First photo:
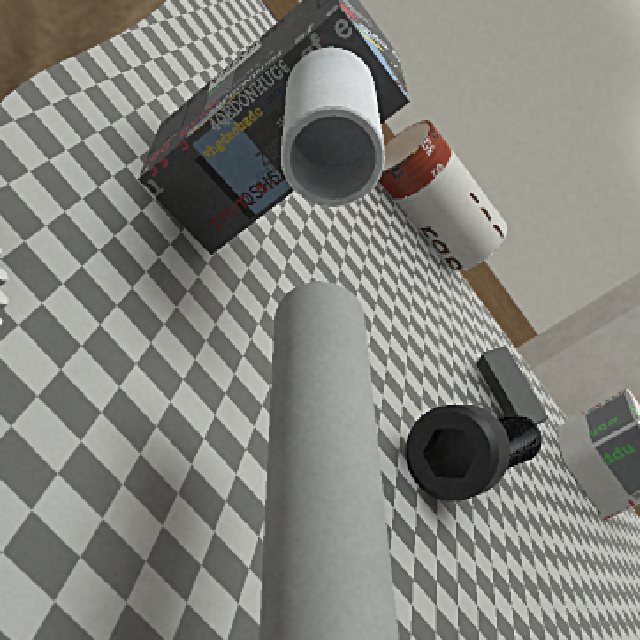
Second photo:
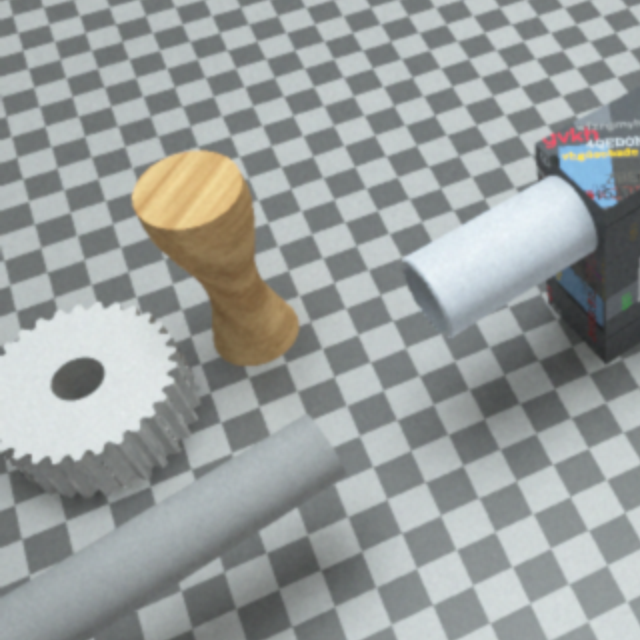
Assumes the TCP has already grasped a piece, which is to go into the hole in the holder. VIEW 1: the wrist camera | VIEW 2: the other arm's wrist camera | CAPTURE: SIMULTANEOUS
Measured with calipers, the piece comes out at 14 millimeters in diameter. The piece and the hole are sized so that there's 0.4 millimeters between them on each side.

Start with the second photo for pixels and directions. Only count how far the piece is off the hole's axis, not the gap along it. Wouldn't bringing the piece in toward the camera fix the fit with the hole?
Yes
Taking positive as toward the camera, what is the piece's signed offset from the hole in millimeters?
-3.6 mm
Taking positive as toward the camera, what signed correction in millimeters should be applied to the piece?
+3.6 mm
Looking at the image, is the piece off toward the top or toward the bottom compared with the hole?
It's off toward the bottom of the image.
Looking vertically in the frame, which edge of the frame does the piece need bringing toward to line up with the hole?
The top edge
